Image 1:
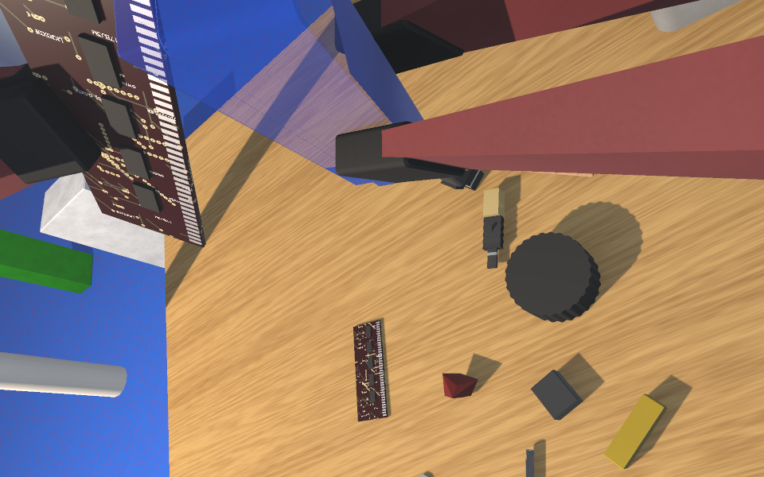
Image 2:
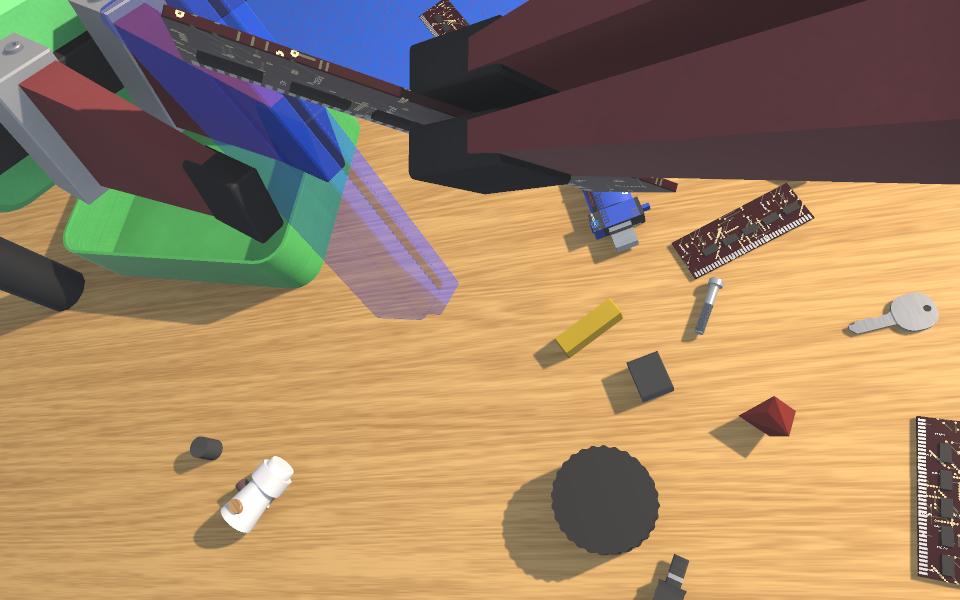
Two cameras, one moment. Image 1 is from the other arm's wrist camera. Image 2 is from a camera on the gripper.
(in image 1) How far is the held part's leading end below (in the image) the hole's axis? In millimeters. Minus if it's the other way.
1.0
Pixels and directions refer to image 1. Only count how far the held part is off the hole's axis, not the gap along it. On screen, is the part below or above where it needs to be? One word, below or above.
below
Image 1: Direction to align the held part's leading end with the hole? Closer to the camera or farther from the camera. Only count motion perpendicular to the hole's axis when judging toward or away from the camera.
Farther
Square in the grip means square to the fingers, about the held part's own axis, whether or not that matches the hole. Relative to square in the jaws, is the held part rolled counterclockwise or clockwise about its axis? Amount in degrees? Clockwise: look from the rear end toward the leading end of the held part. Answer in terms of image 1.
Clockwise, 12°
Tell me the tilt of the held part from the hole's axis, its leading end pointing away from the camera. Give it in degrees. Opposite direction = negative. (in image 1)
7
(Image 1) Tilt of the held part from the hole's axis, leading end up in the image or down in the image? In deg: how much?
Down, 31°
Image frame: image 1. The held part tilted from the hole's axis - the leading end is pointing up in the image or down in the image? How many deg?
Down, 31°
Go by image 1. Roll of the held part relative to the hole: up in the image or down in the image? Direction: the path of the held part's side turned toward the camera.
Up
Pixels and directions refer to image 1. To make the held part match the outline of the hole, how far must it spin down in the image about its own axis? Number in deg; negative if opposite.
31
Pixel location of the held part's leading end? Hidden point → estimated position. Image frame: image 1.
(185, 149)
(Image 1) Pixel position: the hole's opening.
(283, 123)
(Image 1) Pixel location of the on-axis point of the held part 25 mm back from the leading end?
(73, 111)
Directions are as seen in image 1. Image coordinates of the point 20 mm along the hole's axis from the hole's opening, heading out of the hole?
(200, 141)
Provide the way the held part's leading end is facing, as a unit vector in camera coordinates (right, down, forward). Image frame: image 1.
[0.94, 0.33, 0.02]
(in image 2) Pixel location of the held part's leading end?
(412, 130)
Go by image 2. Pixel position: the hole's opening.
(343, 163)
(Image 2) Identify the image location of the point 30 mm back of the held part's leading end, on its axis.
(460, 113)
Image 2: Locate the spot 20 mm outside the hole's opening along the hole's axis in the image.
(408, 151)
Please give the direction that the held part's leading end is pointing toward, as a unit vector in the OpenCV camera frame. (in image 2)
[-0.34, -0.16, 0.93]
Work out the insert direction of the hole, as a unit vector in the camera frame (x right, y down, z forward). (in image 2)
[-0.77, -0.01, 0.63]
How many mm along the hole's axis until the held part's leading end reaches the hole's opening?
22.0 mm
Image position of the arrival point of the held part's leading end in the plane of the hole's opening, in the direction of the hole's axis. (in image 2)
(341, 147)
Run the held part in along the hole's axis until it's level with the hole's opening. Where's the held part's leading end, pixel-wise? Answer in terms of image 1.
(278, 129)
